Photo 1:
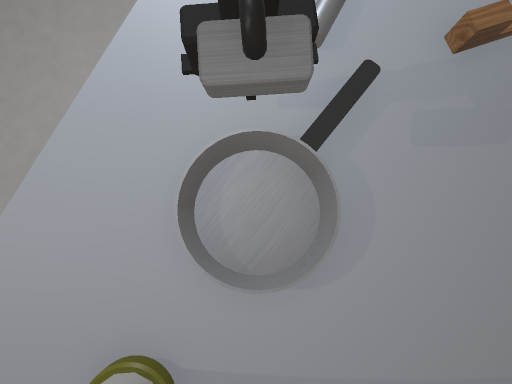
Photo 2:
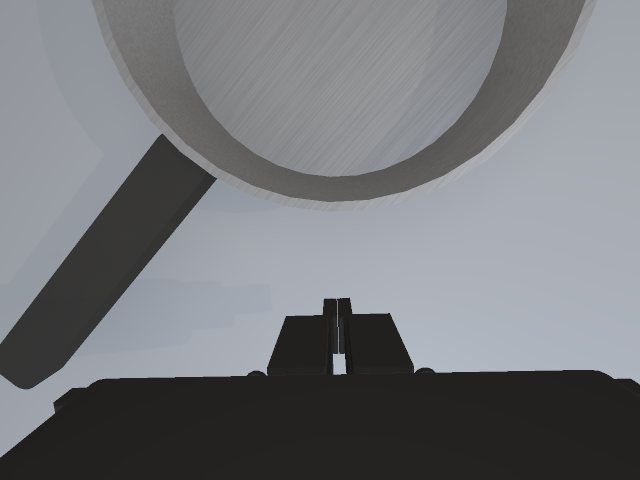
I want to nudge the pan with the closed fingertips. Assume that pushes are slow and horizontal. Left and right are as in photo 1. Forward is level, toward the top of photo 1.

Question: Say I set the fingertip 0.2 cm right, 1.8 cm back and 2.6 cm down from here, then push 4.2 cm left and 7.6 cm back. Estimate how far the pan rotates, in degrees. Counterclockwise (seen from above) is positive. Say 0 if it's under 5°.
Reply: 30
